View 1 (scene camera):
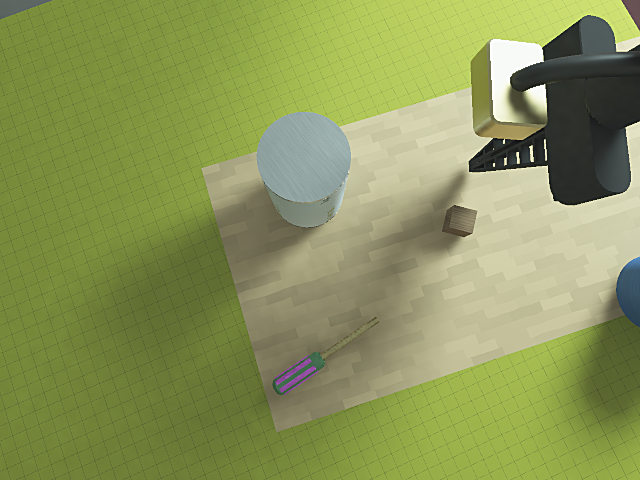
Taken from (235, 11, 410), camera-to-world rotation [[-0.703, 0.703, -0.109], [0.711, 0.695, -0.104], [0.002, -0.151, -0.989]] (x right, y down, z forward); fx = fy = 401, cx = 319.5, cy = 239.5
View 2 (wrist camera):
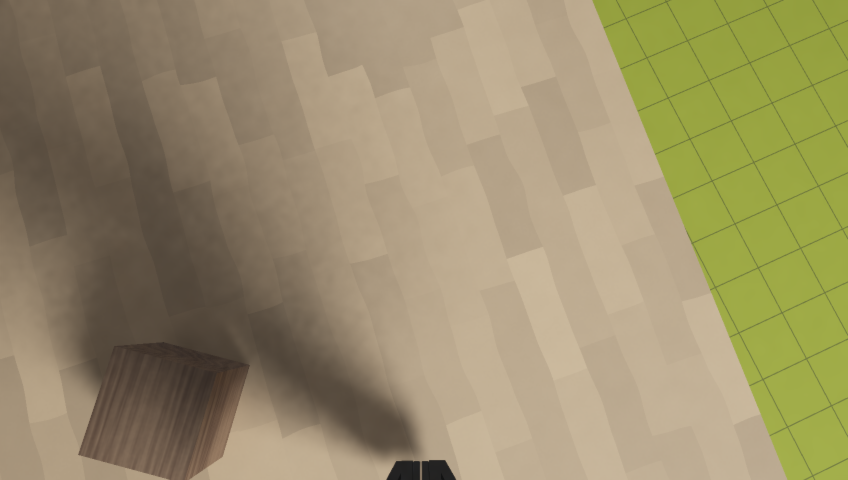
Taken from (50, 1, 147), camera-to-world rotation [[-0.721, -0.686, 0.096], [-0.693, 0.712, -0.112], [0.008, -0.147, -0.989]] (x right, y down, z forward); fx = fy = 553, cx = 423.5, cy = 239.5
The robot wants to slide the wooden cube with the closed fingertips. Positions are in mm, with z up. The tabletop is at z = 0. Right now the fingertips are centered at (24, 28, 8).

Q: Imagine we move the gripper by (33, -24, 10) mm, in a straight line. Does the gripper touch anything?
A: No.
